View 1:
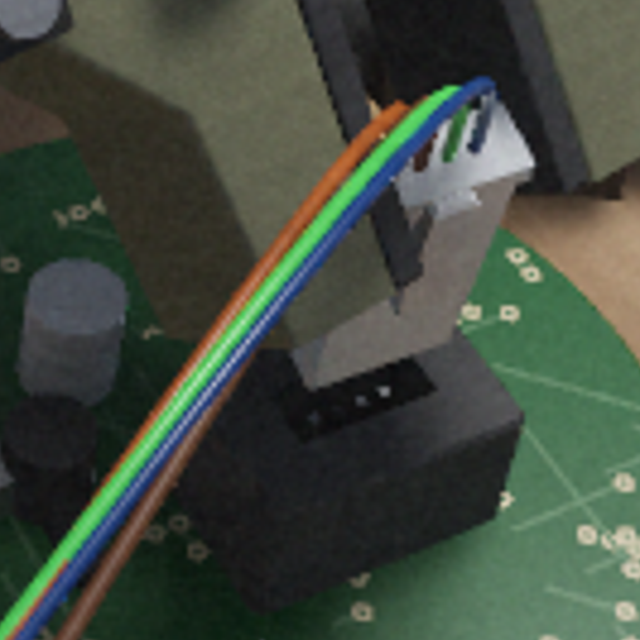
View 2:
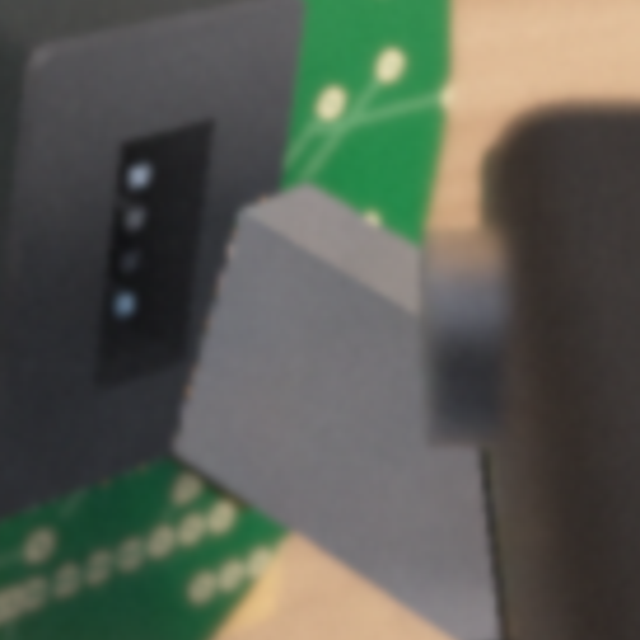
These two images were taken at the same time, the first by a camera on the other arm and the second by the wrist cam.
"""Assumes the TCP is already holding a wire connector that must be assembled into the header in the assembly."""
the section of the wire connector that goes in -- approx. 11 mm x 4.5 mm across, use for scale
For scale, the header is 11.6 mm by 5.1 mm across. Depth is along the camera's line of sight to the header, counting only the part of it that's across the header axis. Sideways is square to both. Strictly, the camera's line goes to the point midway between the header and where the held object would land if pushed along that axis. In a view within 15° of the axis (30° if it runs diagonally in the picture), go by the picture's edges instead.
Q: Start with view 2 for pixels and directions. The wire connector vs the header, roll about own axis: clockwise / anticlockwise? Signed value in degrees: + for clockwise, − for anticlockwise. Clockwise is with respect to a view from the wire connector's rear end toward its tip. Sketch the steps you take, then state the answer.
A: Across its tip, its midline runs from (202, 429) to (269, 193)
Matched to the header, that would run from (208, 425) to (263, 196)
So it's rolled about 5° clockwise
=> 5

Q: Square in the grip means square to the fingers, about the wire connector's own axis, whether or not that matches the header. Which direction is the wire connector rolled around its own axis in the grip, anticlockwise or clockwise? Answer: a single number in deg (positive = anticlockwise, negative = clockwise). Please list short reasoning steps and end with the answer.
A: Across its tip, its midline runs from (202, 429) to (269, 193)
Square in the fingers, that would run from (221, 417) to (251, 203)
So it's rolled about 13° clockwise
=> -13

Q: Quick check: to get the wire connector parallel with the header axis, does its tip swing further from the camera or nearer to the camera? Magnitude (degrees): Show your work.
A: Tip at (235, 313)
10 mm back along its center line: (437, 440)
If it were straight, that would be at (406, 433)
The difference has a component of 36.6 px further from the camera
At about 15.01 px/mm, that's 36.6 / 15.01 = 2.4 mm
Its rear end leans asin(2.4 / 10) = 14° that way, so its tip points nearer to the camera
=> 14° further

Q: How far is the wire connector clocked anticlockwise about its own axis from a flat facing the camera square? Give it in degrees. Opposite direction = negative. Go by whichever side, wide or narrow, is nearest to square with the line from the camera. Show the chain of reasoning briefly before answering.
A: Across its tip, its midline runs from (202, 429) to (269, 193)
Square to the camera, that would run from (163, 435) to (305, 194)
So it's rolled about 33° anticlockwise
=> 33

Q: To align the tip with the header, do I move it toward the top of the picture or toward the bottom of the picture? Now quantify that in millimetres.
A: 0.0 mm
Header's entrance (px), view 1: (352, 391)
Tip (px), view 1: (365, 340)
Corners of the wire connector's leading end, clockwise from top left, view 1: (281, 337), (420, 289), (447, 343), (307, 393)
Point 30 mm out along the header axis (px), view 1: (424, 96)
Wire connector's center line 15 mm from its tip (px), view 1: (402, 240)
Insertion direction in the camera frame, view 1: [-0.14, 0.78, 0.60]
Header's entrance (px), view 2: (153, 255)
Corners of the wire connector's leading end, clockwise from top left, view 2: (236, 207), (301, 179), (234, 412), (169, 448)
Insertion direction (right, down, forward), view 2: [-0.66, -0.27, 0.70]
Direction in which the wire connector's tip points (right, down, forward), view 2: [-0.79, -0.36, 0.50]
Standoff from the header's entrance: 5.4 mm
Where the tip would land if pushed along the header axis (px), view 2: (152, 255)
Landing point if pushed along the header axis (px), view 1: (352, 390)
